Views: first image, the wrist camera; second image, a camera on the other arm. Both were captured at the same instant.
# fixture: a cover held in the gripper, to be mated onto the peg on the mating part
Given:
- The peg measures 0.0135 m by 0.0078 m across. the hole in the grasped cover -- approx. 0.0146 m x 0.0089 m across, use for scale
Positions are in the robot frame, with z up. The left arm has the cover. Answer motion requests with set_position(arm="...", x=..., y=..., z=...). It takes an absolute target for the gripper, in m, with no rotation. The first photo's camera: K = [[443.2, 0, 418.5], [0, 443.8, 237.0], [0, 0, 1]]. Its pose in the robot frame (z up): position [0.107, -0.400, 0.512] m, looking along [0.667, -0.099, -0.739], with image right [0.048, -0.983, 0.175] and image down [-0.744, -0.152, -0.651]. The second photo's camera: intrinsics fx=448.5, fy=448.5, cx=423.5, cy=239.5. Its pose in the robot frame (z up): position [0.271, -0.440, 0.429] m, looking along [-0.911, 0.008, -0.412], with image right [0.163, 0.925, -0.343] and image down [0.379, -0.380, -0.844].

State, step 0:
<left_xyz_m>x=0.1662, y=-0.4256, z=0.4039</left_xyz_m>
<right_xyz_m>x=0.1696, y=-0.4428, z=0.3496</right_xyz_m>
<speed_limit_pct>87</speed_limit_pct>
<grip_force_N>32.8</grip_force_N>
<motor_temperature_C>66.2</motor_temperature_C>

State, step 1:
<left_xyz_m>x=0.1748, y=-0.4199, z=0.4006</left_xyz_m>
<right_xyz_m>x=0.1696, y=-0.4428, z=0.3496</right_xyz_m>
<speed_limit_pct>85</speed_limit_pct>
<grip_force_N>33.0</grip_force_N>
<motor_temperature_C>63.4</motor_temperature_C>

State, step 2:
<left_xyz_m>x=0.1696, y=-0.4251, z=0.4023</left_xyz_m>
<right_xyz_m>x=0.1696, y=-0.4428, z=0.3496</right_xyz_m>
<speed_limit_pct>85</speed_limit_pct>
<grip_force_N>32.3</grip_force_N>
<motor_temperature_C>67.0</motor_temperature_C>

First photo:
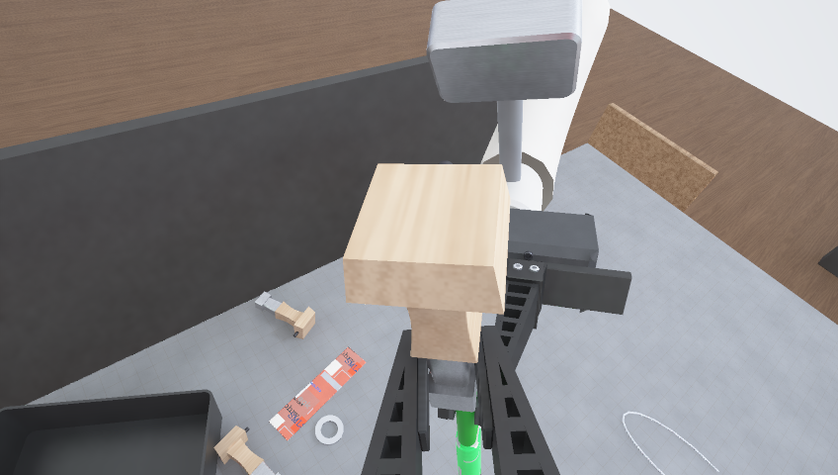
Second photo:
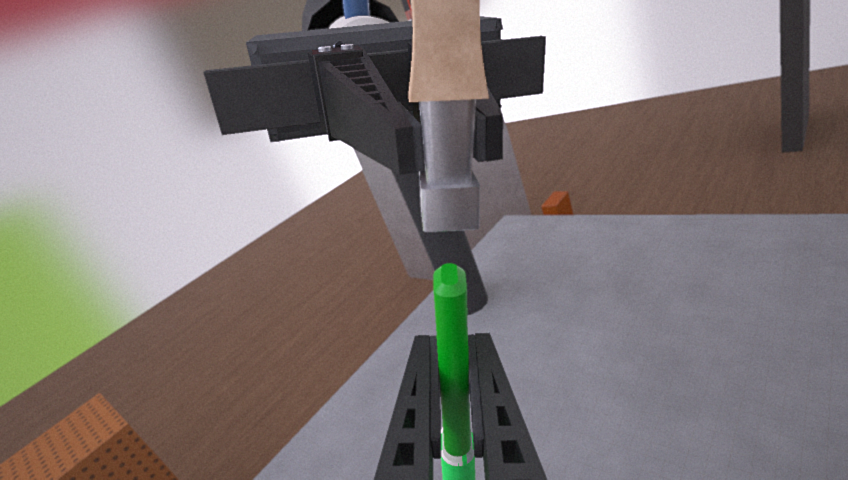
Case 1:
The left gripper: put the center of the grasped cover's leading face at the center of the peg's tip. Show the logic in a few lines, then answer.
Now at x=0.1696, y=-0.4251, z=0.4023
Move by x=0.0116, y=-0.0054, z=-0.0087
x: 0.1696 + 0.0116 = 0.1812
y: -0.4251 - 0.0054 = -0.4305
z: 0.4023 - 0.0087 = 0.3936
Answer: set_position(arm="left", x=0.1812, y=-0.4305, z=0.3936)
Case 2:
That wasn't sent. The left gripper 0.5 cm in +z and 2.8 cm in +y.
set_position(arm="left", x=0.1696, y=-0.3971, z=0.4073)
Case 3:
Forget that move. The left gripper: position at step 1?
x=0.1748, y=-0.4199, z=0.4006
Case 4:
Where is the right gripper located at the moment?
x=0.1696, y=-0.4428, z=0.3496
